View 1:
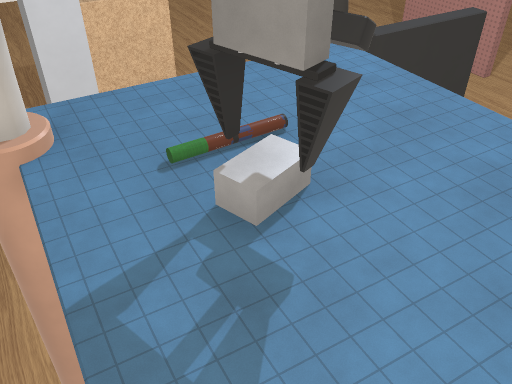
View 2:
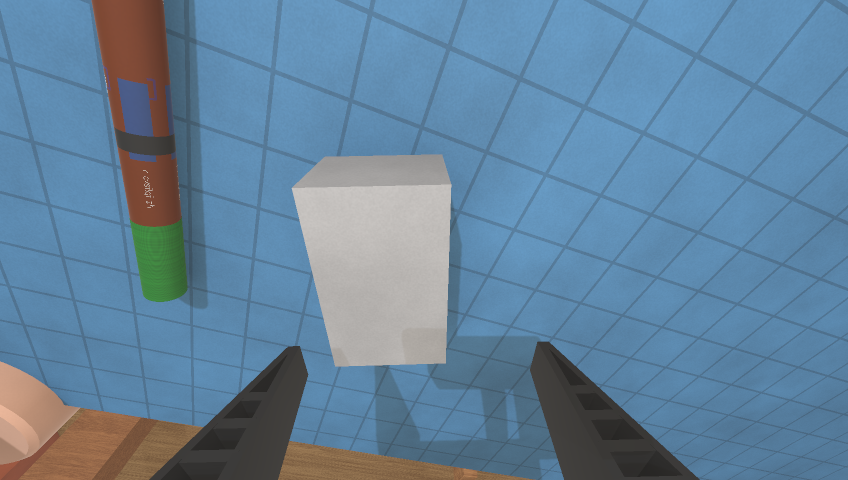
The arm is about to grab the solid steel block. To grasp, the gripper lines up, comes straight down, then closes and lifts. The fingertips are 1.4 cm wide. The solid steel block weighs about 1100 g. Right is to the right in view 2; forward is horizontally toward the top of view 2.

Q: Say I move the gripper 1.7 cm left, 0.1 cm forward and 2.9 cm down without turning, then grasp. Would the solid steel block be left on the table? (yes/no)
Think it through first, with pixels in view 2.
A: Open fingertips: (284, 299) and (468, 296)
Their height above the table: 2.7 cm
Way in: clear.
The fingers overlap it by 0.9 cm from their tips.
Width at the pads: 4.7 cm
Once gripped, the pads press on it head-on.
Weight: about 1100 g
Center of mass: (387, 263), 1.1 cm horizontally from the middle of where it's gripped
The pads can hold that.
Answer: no

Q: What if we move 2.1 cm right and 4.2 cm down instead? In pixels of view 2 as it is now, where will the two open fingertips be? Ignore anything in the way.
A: (382, 280) and (548, 278)

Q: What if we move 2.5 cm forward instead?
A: (286, 301) and (549, 296)

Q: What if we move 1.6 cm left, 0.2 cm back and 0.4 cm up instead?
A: (252, 376) and (487, 371)
